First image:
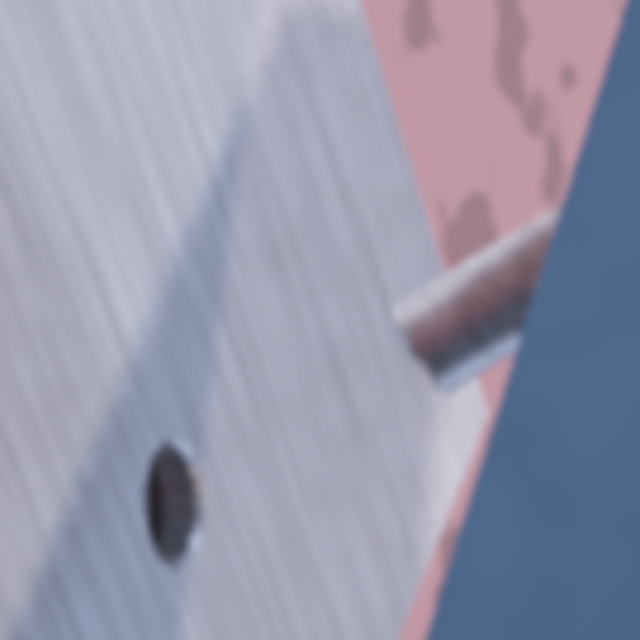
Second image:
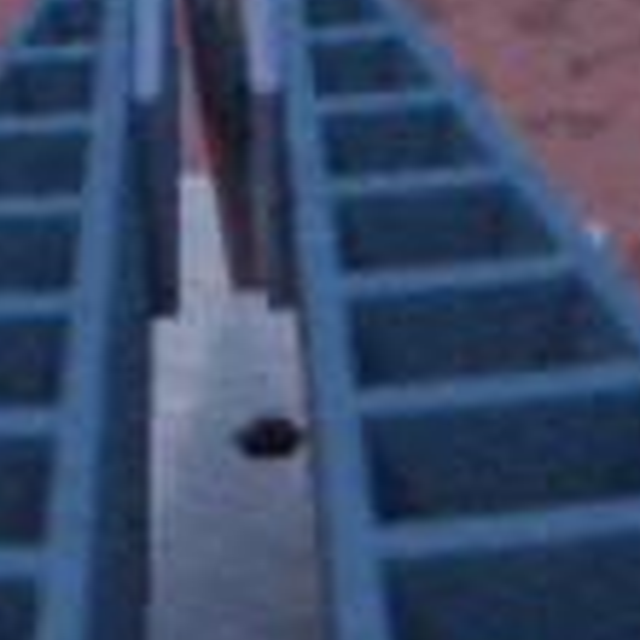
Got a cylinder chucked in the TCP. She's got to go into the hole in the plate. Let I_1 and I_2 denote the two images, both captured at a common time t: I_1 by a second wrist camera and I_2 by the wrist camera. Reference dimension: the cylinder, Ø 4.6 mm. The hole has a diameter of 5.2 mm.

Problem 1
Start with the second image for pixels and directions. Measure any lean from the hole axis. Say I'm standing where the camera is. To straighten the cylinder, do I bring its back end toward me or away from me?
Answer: Toward
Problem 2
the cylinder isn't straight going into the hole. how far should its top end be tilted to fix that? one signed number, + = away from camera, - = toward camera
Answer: -30°
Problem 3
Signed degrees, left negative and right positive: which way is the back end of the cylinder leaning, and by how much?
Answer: -5°
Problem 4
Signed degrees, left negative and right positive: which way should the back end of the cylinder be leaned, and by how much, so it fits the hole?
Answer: +5°
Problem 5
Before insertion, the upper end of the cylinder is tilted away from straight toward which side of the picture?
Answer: Left
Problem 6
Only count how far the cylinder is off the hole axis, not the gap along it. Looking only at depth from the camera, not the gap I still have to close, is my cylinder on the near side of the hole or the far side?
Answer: It's on the far side.
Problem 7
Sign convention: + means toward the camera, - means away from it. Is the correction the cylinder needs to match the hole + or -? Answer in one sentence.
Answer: The correction is +.
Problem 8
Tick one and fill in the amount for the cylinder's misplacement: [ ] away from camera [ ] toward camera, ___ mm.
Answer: Away from camera, 6.7 mm
